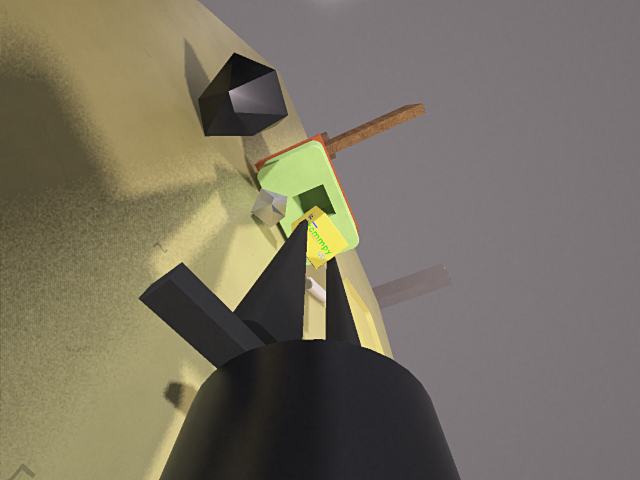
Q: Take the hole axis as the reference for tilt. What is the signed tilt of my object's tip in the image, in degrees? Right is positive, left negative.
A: -4°
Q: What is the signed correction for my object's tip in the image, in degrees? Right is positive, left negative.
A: 4°
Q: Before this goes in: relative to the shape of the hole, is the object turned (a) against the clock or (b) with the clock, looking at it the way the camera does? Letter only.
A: a
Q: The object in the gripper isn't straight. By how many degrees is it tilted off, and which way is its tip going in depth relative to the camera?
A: 14°, tip away from the camera
